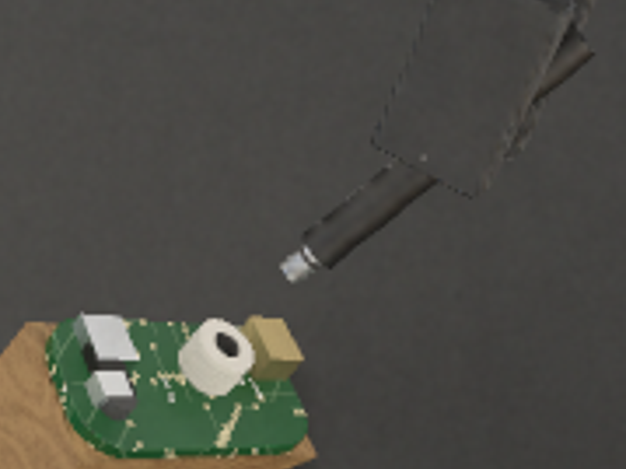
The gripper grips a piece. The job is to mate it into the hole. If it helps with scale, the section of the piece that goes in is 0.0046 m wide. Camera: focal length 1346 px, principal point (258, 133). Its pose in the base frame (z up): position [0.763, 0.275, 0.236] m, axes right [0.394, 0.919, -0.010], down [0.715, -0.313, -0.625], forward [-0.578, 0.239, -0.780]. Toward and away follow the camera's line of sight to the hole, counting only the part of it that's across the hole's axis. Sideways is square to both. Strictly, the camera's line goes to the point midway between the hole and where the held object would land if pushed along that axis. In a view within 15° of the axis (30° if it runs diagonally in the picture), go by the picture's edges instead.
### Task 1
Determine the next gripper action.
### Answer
Tilt the piece's tail end 9 degrees left and 10 degrees towards the camera, pivoting on its tip. Move the piece 5 mm away from the camera. Then guide it straight in.
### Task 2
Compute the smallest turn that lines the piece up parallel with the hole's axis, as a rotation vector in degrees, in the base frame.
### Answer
[13, -1, 1]
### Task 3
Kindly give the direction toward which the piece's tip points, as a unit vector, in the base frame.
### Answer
[-0.02, -0.78, -0.63]
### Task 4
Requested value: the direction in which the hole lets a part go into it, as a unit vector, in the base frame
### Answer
[0.00, -0.61, -0.79]
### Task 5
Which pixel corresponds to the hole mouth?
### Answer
(227, 344)
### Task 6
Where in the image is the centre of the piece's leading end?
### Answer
(289, 273)
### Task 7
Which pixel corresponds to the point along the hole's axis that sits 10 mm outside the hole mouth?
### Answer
(258, 310)
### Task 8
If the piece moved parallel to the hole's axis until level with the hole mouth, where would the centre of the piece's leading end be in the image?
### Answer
(214, 357)
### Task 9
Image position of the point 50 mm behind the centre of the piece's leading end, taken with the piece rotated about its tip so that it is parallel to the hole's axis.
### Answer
(476, 63)
